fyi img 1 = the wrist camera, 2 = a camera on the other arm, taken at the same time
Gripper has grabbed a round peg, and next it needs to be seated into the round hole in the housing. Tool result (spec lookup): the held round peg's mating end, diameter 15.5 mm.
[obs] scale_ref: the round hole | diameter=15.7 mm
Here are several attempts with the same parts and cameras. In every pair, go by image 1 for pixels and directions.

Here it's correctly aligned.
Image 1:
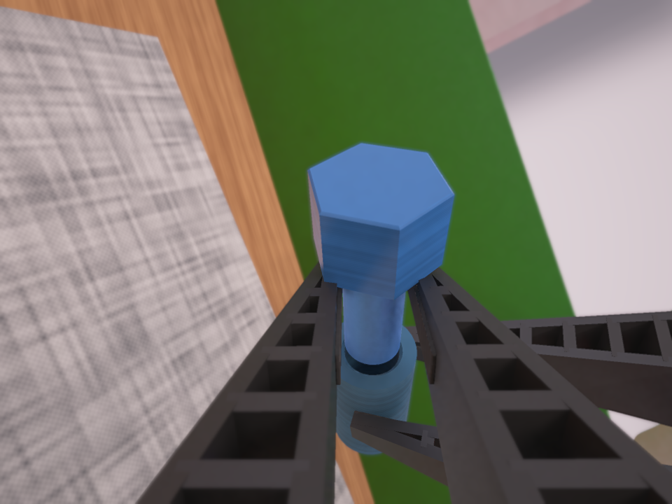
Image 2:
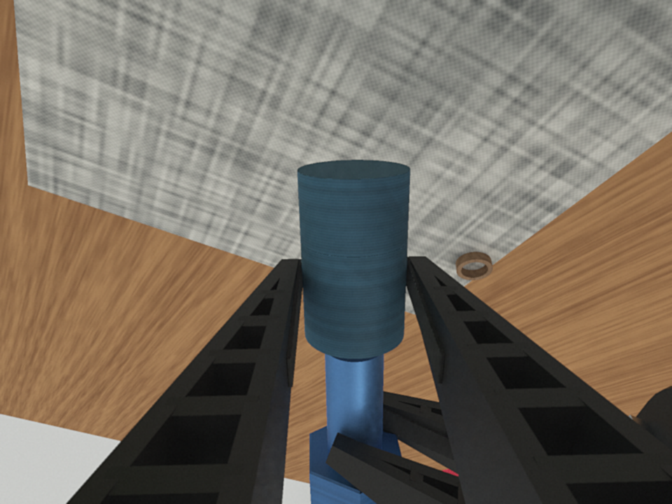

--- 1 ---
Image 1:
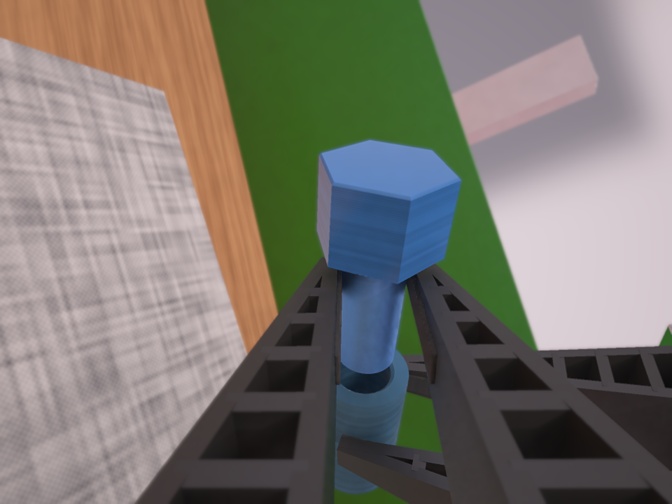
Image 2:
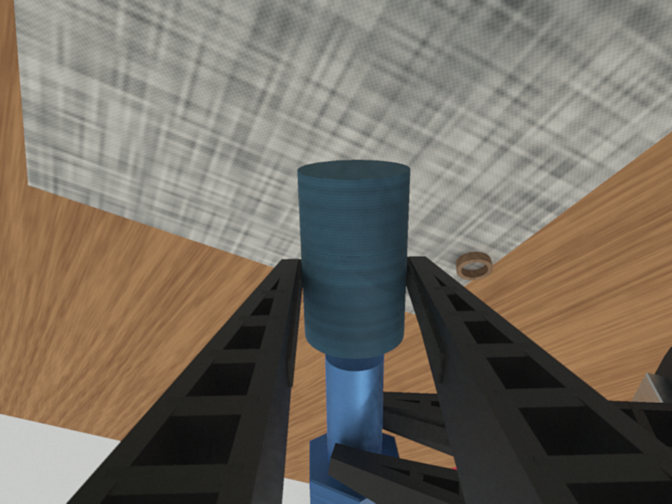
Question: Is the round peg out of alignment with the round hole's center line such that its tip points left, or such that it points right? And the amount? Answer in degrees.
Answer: 0.3° left
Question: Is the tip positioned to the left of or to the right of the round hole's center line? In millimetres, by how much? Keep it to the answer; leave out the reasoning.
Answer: 0.0 mm

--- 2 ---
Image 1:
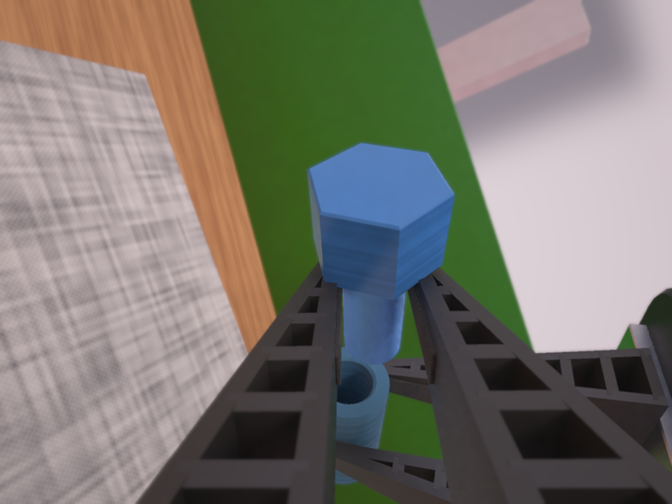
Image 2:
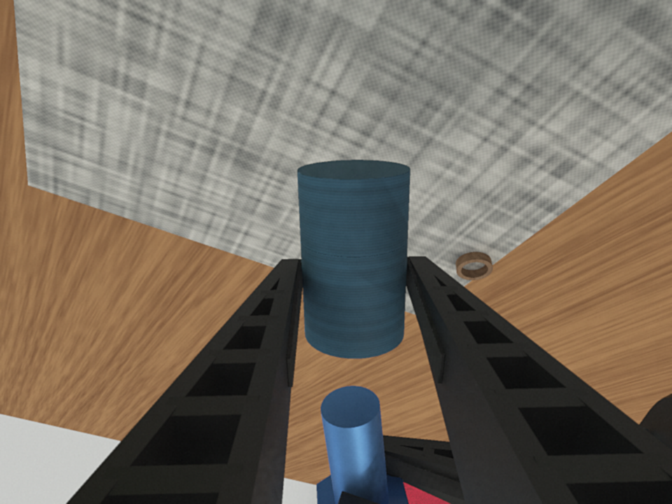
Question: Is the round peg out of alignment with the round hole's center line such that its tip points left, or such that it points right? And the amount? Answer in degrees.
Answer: 3.5° right
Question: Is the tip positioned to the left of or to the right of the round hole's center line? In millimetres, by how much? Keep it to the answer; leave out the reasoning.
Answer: 5.7 mm right

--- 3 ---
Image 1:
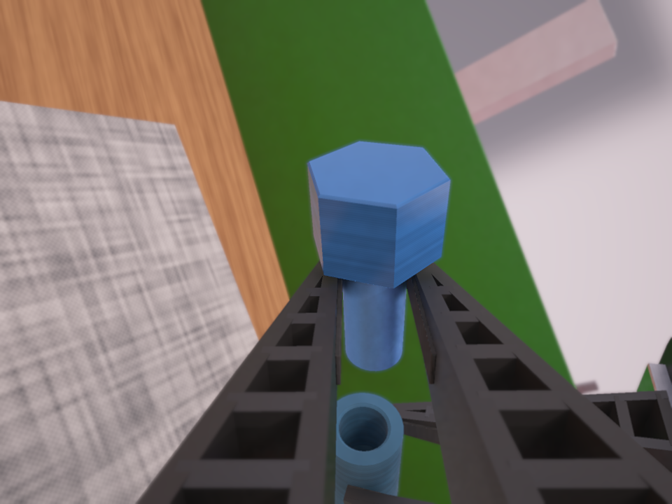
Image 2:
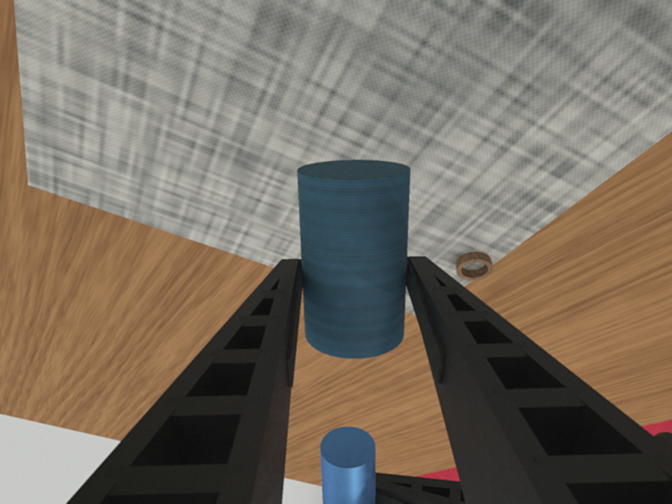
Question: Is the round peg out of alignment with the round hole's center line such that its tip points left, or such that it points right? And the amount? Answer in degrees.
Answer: 0.6° right
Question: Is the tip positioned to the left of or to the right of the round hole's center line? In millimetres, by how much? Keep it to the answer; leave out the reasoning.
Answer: 2.7 mm right

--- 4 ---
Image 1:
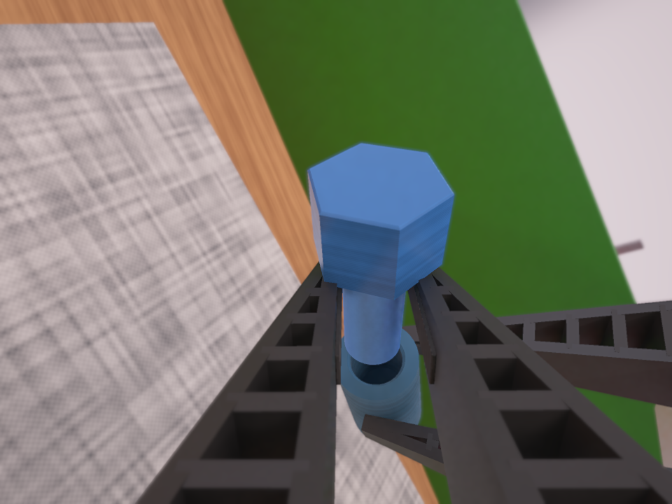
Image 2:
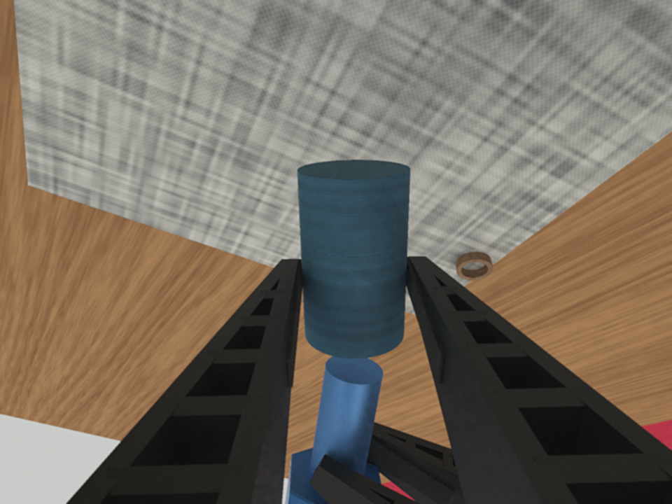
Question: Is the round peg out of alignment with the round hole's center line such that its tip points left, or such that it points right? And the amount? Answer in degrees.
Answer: 8.1° left
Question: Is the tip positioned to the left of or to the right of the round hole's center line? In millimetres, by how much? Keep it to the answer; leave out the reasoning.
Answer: 0.0 mm
